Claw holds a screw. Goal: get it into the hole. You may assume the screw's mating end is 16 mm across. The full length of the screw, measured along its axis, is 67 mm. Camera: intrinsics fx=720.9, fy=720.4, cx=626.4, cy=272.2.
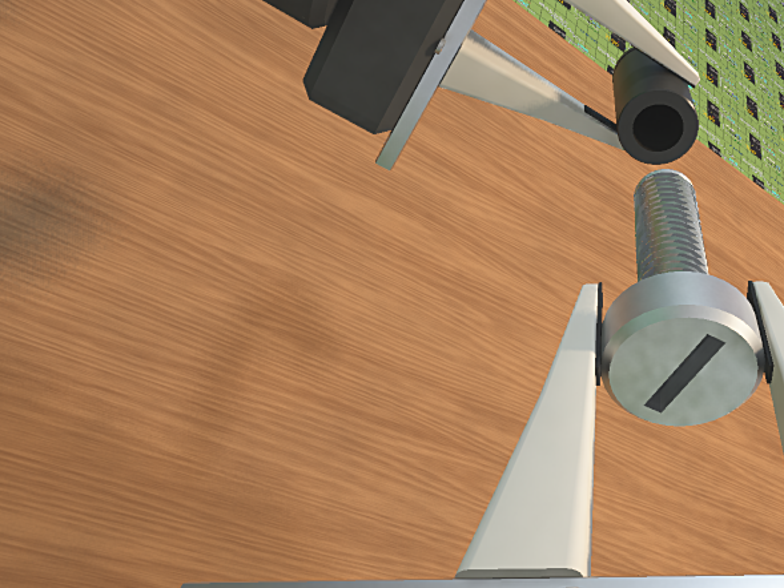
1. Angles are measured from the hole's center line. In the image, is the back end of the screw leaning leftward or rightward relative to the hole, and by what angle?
Leftward, 2.3°
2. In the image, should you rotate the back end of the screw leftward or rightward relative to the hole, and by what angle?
Rightward, 2.3°
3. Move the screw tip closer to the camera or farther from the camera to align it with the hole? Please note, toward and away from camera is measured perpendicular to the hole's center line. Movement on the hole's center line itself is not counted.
Farther
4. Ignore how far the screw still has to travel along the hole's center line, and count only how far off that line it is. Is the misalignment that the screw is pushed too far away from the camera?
No
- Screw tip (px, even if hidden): [664, 194]
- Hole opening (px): [658, 128]
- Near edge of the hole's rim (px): [653, 104]
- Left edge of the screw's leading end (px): [636, 199]
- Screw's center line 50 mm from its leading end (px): [677, 317]
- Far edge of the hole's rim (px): [662, 151]
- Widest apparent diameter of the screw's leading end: 56 px
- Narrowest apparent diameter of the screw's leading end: 49 px
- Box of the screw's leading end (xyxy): [636, 169, 692, 218]
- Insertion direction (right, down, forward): [-0.05, -0.58, 0.81]
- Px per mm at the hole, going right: 3.2
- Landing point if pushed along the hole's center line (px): [649, 117]
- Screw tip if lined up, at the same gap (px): [674, 207]
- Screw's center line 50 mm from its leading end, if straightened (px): [687, 317]
